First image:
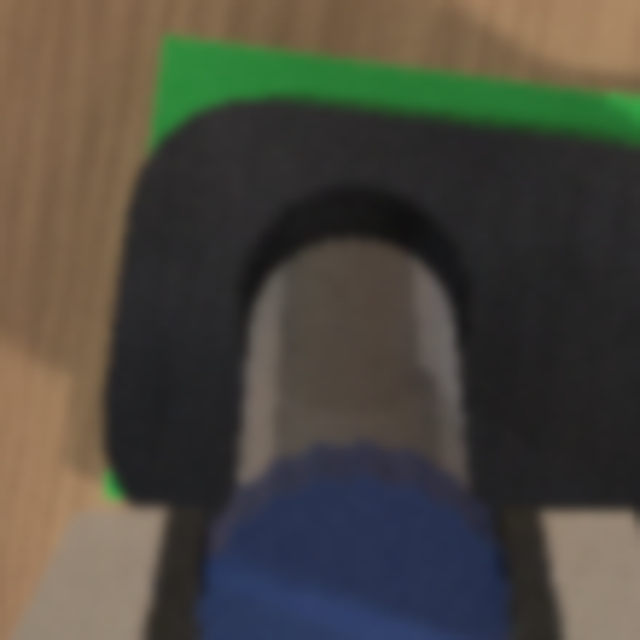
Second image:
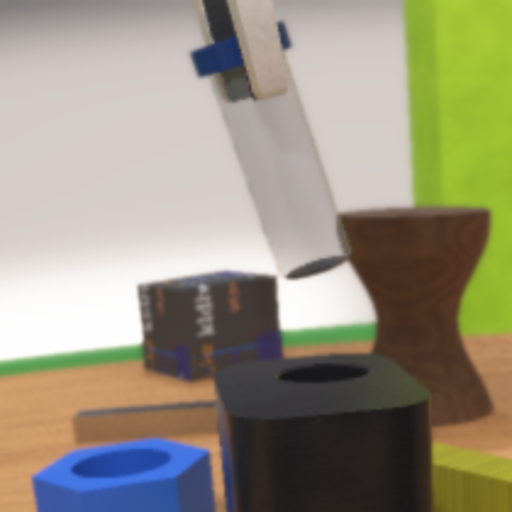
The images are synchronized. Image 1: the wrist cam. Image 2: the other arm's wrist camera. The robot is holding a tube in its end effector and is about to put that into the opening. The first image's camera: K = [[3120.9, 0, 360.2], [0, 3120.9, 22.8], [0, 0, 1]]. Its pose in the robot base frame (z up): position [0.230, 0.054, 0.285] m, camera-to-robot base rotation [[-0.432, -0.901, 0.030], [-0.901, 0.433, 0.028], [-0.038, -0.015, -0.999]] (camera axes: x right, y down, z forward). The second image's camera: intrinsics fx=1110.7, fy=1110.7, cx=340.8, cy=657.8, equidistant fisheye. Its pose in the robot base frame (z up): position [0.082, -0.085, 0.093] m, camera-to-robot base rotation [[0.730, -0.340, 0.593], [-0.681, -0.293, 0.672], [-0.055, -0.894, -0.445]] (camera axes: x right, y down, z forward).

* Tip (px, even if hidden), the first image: [352, 330]
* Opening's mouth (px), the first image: [353, 303]
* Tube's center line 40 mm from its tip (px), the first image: [353, 580]
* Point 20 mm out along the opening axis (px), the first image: [341, 325]
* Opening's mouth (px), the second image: [323, 372]
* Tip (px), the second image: [316, 267]
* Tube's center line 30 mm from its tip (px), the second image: [264, 115]
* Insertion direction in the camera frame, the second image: [0.05, 0.89, 0.44]
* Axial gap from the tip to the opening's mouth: 20.1 mm
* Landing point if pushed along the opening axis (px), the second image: [322, 373]
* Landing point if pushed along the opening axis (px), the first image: [363, 308]
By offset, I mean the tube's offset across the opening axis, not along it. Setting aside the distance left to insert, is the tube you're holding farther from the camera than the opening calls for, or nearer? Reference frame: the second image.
Nearer
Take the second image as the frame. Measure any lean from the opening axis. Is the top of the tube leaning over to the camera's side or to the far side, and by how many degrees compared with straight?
To the camera's side, 7 degrees.
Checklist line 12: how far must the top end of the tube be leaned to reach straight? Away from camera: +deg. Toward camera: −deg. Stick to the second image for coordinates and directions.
7°
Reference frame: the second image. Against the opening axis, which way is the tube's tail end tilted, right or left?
Left
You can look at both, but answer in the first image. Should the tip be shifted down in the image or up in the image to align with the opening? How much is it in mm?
Up, 0.3 mm
